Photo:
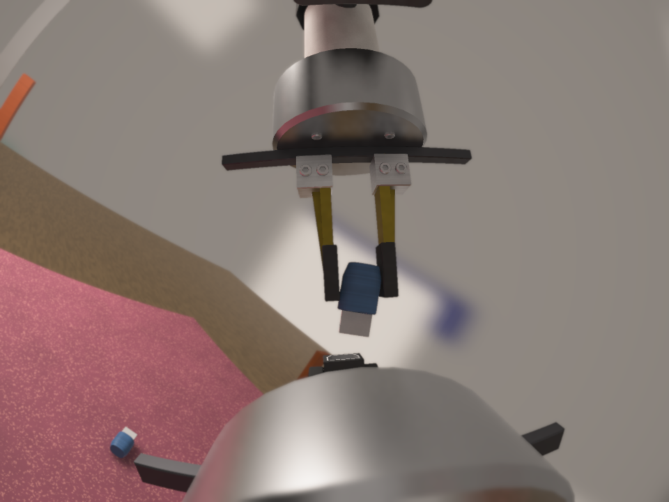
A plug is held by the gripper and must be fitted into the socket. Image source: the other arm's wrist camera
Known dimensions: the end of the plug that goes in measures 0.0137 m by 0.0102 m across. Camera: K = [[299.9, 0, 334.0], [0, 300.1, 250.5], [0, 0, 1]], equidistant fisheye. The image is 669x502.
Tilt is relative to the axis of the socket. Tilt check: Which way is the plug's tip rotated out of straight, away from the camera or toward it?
The tip is rotated 4° toward the camera.

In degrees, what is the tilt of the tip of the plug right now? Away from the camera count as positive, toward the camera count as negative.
-4°

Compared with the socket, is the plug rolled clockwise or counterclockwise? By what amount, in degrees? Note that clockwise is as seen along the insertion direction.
1° clockwise

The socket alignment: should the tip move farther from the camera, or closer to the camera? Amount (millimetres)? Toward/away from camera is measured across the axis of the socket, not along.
Unclear from this view: probably between 5 mm closer and 6 mm farther. A closer look or another angle would help.

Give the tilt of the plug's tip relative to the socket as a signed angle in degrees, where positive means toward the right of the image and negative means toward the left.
-12°

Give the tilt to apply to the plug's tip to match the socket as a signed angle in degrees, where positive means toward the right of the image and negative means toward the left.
+12°
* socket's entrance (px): (342, 356)
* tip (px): (352, 334)
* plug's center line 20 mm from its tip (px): (359, 292)
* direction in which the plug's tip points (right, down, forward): [-0.16, 0.96, -0.21]
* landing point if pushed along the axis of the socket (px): (354, 356)
